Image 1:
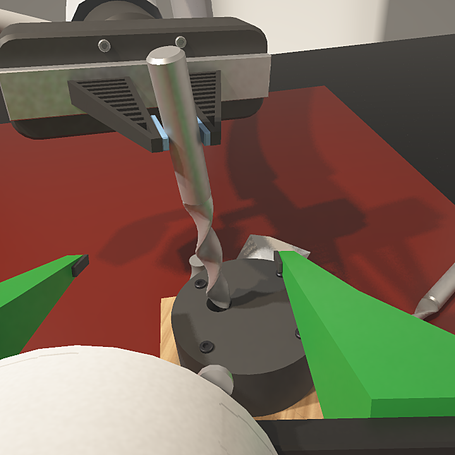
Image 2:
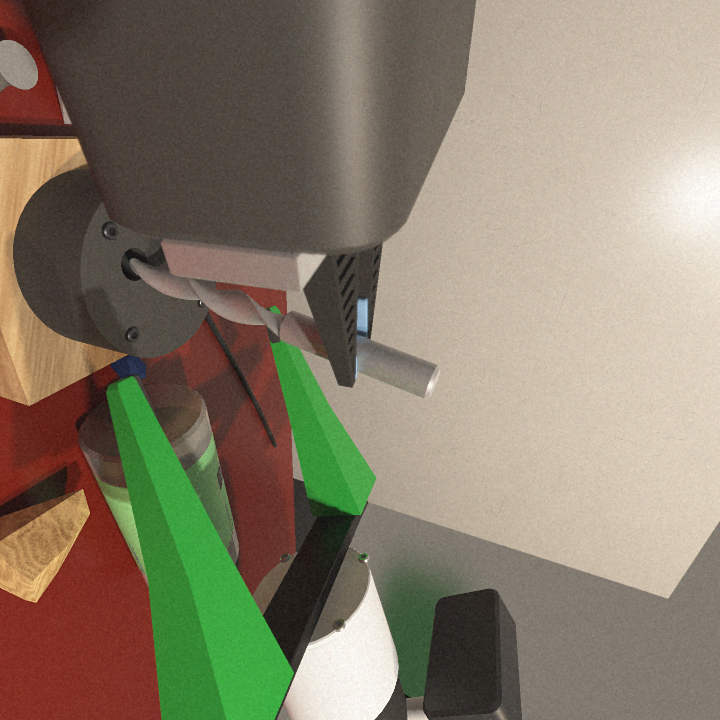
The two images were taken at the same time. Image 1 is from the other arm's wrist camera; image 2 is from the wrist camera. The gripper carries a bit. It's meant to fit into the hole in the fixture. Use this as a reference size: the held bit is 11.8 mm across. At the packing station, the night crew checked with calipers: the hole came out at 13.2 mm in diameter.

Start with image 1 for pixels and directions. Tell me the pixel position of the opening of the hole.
(219, 302)

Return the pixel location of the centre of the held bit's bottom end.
(219, 301)

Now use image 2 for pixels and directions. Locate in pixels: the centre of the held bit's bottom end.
(139, 268)

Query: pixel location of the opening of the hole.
(134, 264)

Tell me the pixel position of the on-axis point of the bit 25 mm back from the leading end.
(188, 287)

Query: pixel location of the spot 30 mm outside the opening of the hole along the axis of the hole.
(196, 276)

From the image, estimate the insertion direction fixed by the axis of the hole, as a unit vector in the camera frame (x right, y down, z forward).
[-0.94, -0.21, 0.28]

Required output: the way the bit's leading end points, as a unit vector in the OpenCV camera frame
[-0.90, -0.35, 0.27]

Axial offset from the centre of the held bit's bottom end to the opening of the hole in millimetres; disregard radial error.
1.6 mm

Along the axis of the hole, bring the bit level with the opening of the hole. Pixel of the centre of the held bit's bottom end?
(136, 267)

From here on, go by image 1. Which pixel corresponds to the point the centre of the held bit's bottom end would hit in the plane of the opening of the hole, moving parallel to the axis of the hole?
(220, 304)

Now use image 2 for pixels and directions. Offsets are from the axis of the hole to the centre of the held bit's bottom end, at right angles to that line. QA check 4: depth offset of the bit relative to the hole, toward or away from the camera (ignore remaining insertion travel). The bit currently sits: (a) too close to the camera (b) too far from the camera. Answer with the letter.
b

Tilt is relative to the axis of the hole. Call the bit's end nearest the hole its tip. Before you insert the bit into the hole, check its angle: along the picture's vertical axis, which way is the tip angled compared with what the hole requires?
Up

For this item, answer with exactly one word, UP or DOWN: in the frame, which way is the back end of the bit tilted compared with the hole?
DOWN
